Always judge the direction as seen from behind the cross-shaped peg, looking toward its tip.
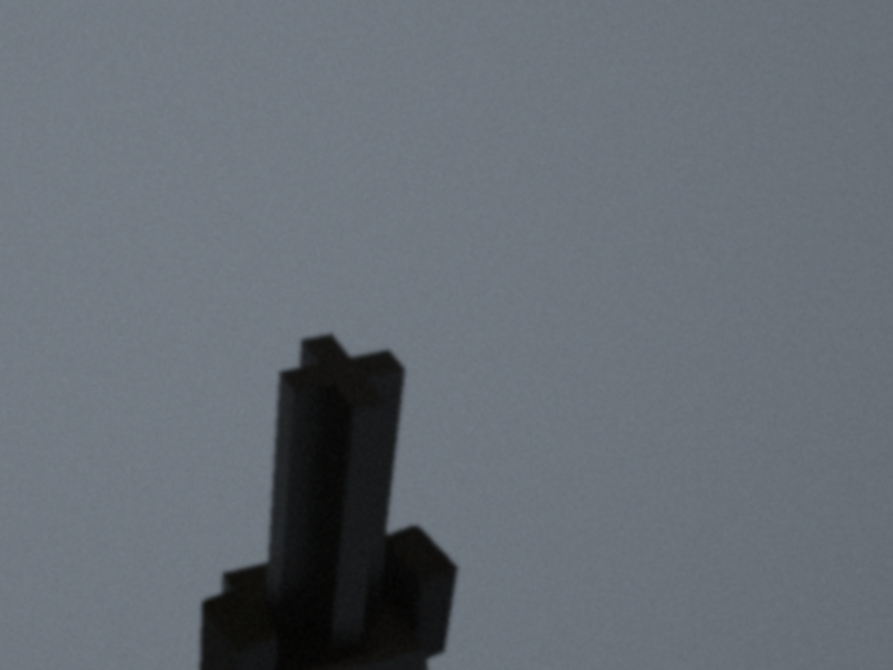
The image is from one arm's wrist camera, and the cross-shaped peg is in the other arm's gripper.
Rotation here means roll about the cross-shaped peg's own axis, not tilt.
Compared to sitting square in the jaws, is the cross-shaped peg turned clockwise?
no

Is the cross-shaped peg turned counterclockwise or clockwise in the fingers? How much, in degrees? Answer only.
counterclockwise, 8 degrees

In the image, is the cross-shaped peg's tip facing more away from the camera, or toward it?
toward
